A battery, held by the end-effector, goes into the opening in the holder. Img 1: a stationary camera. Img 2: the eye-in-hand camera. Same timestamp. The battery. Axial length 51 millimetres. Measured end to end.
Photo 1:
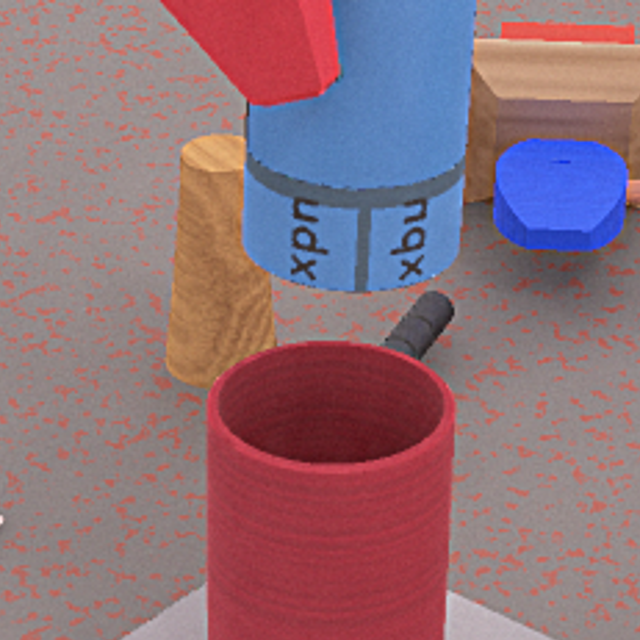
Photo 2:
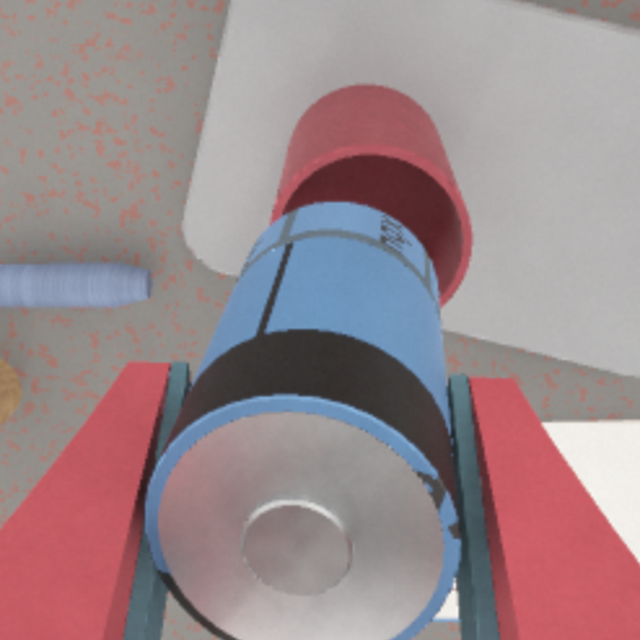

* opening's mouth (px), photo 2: [369, 243]
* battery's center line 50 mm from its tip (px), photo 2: [297, 540]
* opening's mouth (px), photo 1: [330, 402]
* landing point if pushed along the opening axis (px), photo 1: [346, 386]
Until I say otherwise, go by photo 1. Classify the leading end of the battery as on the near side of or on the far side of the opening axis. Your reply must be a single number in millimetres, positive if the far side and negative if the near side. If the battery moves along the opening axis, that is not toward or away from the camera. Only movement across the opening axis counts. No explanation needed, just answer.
4
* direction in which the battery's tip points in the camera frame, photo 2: [0.16, -0.28, 0.95]
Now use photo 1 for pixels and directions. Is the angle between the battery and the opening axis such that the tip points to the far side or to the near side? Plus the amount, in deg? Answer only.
near side, 2.8°
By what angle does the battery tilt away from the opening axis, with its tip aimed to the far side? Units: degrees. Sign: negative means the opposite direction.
-2.8
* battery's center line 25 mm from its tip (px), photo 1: [360, 47]
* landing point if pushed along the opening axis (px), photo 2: [339, 242]
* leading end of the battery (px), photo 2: [338, 294]
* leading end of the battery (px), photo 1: [350, 244]
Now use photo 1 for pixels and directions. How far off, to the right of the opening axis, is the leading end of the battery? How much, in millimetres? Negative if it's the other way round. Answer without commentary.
2
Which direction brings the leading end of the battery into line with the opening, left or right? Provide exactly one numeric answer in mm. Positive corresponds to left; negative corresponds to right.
2
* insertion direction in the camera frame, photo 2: [0.11, -0.28, 0.95]
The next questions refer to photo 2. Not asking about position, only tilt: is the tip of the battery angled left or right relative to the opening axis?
right
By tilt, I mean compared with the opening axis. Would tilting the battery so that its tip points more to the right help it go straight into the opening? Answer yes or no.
no
